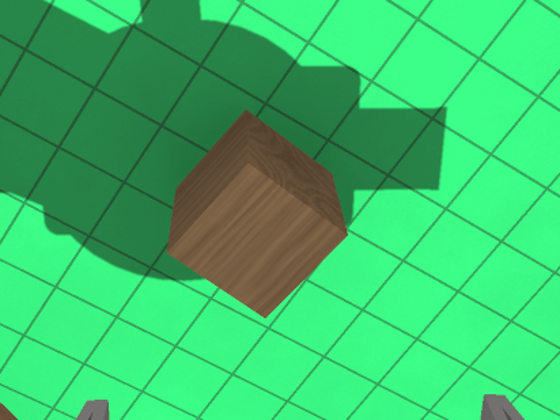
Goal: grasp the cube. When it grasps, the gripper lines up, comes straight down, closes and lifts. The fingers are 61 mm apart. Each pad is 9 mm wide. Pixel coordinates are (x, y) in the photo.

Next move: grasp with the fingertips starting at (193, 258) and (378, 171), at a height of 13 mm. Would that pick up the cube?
Yes.
